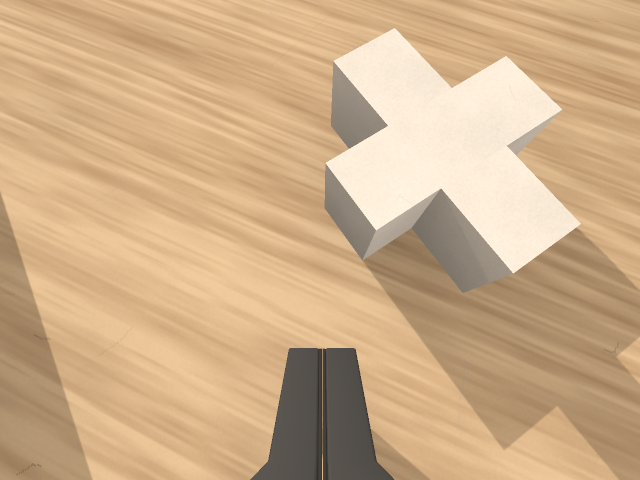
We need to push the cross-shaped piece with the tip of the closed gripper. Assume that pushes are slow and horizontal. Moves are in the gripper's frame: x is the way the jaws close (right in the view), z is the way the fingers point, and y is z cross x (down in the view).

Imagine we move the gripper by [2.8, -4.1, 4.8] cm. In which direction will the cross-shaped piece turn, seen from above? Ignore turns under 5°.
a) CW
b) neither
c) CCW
a
